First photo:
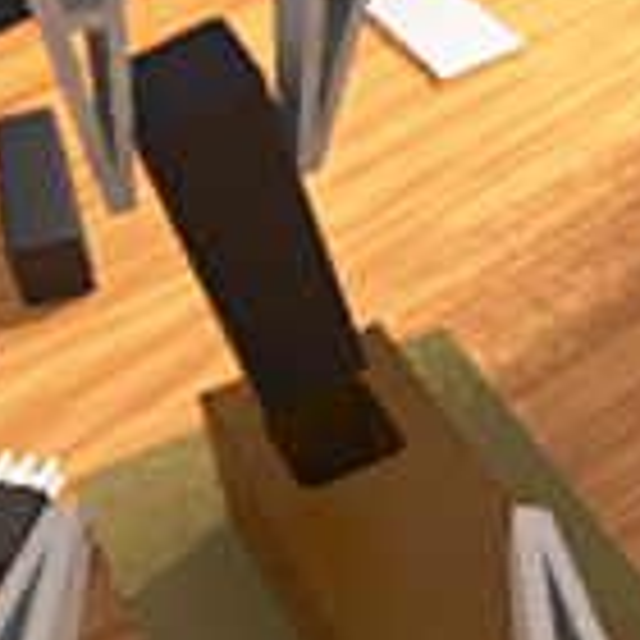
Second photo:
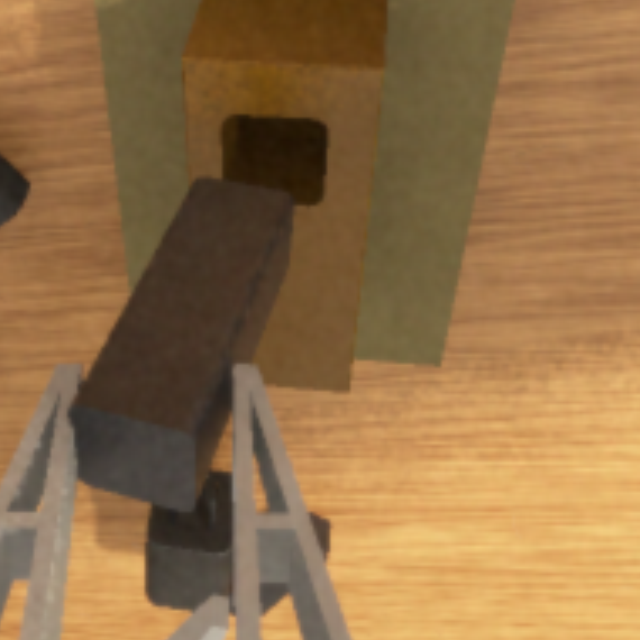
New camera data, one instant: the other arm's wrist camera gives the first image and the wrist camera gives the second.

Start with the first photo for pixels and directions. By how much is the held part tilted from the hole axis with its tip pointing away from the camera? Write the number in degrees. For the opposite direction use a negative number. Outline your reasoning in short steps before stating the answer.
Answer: If it were straight, the held part would be seen about 45° from end-on
It's seen about 44° from end-on
Its back end leans 45 - 44 = 1° towards the camera, so its tip points away from the camera
Final answer: 1

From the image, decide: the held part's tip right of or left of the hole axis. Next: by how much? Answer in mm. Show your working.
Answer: Tip at (298, 356), hole at (333, 432)
Gap along the axis ≈ 19.4 mm
Pushed straight in, it lands at (313, 439)
Its miss has a component of 20.6 px left
Scale that way ≈ 6.1 px/mm
Offset = 20.6 / 6.1 = 3.4 mm
Final answer: left, 3.4 mm

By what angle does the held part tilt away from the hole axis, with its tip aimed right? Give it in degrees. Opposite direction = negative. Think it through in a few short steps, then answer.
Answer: Tip at (298, 356)
50 mm back along its center line: (190, 98)
If it were straight, that would be at (249, 77)
The difference has a component of 61.1 px left
At about 7.99 px/mm, that's 61.1 / 7.99 = 7.6 mm
Its back end leans asin(7.6 / 50) = 9° that way, so its tip points right
Final answer: 9
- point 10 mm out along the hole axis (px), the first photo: (326, 390)
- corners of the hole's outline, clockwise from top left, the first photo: (255, 416), (360, 373), (412, 447), (303, 495)
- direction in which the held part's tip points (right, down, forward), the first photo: [0.24, 0.58, 0.78]
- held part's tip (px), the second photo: (241, 226)
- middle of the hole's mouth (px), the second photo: (273, 162)
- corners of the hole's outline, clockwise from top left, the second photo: (220, 113), (329, 119), (323, 207), (222, 200)
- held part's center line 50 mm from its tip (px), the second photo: (141, 442)
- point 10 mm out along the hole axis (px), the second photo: (268, 194)
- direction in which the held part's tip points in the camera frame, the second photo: [0.30, -0.67, 0.68]
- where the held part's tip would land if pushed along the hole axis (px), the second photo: (254, 160)

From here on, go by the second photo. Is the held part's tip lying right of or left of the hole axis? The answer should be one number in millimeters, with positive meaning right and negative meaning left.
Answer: -3.5

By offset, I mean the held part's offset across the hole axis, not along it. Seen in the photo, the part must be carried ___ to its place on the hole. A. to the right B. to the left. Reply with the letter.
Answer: A
